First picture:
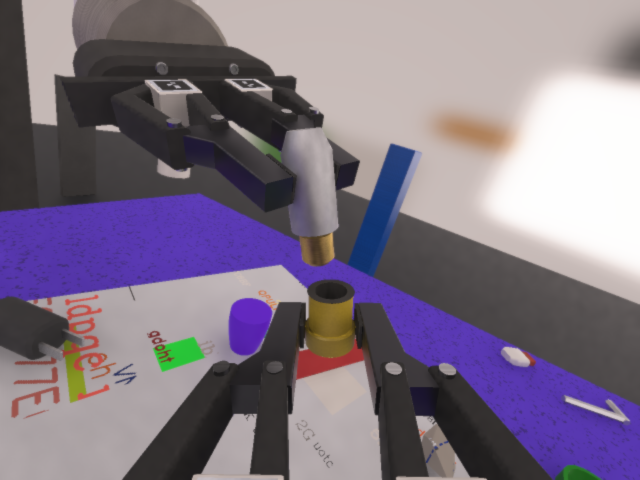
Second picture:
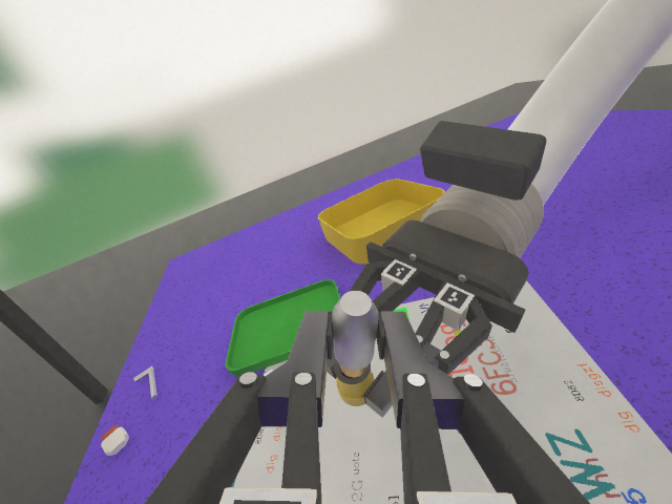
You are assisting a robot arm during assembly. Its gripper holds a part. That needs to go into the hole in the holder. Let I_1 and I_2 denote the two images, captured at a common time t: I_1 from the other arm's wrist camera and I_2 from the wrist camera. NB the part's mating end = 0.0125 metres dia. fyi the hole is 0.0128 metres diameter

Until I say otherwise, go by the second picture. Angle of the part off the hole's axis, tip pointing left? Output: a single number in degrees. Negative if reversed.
6

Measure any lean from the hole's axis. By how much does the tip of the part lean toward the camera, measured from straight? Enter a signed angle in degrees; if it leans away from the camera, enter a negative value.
-3°

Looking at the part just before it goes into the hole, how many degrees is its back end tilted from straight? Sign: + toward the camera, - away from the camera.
+3°

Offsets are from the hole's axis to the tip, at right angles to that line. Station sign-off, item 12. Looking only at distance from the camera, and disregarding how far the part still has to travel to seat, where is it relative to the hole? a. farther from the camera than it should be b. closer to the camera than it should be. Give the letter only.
b

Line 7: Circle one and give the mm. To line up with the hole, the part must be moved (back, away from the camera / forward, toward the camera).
Back, away from the camera, 5.8 mm

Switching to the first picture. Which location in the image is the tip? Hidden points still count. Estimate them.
(318, 261)

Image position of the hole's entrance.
(330, 290)

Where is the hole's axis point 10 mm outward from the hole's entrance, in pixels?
(331, 267)

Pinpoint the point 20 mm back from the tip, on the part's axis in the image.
(313, 212)

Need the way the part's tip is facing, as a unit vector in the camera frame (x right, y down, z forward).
[0.10, 0.91, 0.39]

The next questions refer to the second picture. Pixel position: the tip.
(353, 365)

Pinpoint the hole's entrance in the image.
(352, 366)

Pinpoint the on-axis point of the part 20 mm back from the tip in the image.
(354, 343)

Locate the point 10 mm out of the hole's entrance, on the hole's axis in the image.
(350, 356)

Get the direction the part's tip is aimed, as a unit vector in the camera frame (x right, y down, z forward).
[0.02, 0.73, 0.69]

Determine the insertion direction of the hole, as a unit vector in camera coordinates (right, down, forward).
[0.14, 0.74, 0.66]

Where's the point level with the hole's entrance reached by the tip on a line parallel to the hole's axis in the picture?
(355, 377)

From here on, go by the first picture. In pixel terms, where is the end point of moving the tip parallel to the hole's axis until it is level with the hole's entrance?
(318, 286)

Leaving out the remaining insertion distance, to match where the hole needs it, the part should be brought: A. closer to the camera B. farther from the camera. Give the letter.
A

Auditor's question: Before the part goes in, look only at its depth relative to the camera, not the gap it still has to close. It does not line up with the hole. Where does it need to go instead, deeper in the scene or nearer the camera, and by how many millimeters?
Nearer the camera, 3.2 mm

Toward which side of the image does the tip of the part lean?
Right

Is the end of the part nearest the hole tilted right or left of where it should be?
right
